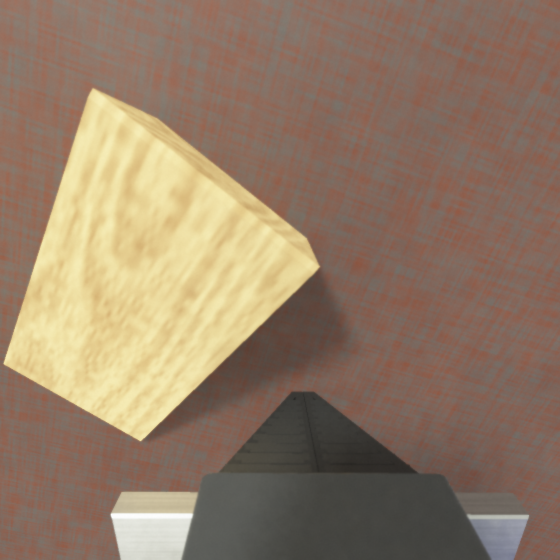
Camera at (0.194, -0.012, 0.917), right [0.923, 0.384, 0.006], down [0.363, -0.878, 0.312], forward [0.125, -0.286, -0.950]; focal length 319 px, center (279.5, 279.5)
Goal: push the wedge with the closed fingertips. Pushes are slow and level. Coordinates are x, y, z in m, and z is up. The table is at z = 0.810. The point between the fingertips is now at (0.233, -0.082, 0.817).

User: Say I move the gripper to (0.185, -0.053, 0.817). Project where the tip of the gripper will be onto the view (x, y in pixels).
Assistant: (204, 286)

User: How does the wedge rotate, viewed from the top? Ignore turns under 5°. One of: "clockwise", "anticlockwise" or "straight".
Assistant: anticlockwise

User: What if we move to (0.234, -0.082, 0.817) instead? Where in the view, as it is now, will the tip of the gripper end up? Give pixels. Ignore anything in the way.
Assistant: (306, 400)

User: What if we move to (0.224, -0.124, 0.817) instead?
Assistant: (242, 471)
